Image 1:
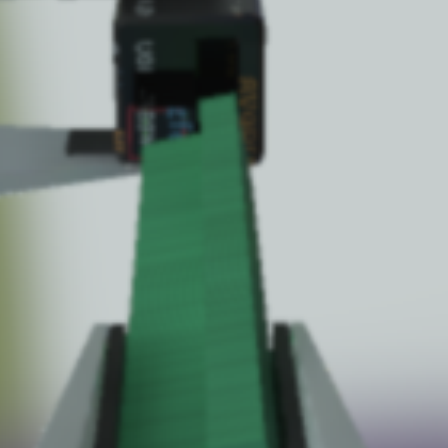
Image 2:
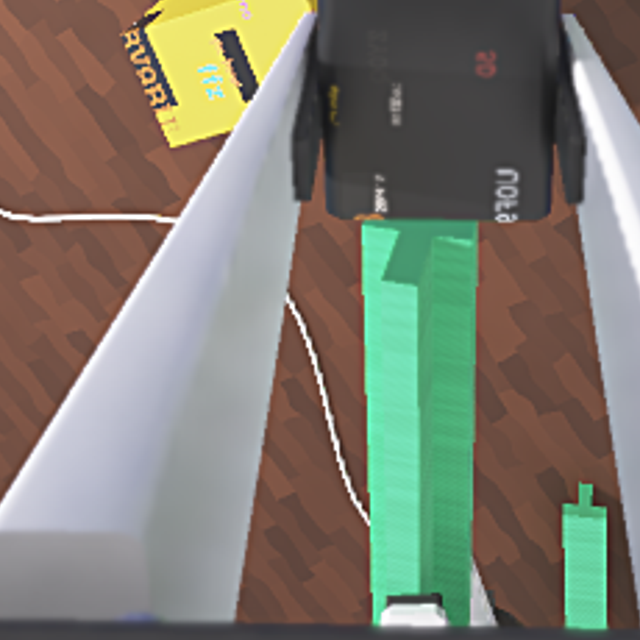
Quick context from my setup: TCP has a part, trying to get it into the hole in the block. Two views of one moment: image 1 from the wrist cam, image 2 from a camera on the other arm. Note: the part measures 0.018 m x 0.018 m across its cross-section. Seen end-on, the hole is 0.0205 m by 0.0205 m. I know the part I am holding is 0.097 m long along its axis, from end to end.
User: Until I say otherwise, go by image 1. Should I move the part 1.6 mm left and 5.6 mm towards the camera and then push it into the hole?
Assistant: No. Roll the part 11 deg clockwise, as seen from its tail end. Then make that move, and slide it straight in.
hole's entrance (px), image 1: (186, 88)
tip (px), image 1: (195, 149)
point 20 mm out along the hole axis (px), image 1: (186, 130)
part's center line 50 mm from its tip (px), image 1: (196, 294)
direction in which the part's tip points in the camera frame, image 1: [0.00, -0.42, 0.91]
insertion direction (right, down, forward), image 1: [0.00, -0.42, 0.91]
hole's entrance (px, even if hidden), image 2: (448, 167)
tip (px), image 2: (412, 244)
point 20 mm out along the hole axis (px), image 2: (447, 274)
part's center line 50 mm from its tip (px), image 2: (414, 480)
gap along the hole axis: 15.5 mm
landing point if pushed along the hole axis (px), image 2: (411, 161)
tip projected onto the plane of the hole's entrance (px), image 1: (195, 115)
